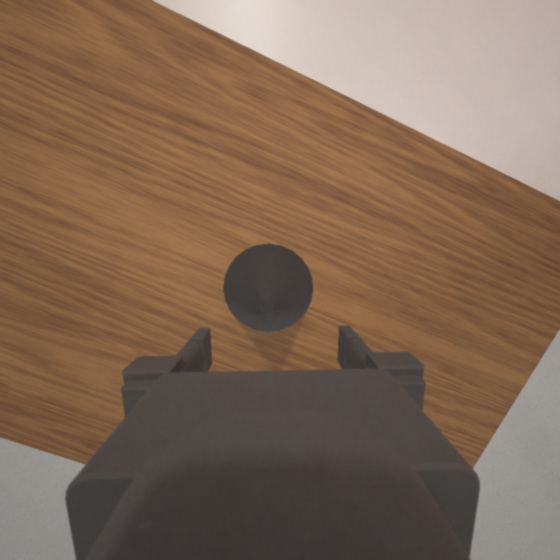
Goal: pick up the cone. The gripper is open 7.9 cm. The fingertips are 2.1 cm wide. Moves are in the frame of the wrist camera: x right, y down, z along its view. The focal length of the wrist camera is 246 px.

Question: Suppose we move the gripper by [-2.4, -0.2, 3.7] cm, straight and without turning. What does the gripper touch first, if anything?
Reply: Nothing

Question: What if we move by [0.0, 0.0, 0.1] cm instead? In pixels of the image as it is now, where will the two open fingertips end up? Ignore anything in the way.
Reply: [211, 345] and [337, 343]

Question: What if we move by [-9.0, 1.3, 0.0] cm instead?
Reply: [67, 366] and [195, 363]

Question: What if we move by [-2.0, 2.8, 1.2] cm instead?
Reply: [187, 383] and [304, 380]

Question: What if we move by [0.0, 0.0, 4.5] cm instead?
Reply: [227, 330] and [324, 329]

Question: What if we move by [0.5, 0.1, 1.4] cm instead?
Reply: [224, 342] and [340, 340]

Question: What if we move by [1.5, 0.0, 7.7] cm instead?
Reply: [251, 323] and [335, 322]

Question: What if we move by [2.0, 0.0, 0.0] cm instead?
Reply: [244, 346] and [370, 343]

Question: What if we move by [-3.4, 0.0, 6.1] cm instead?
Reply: [191, 327] and [282, 325]
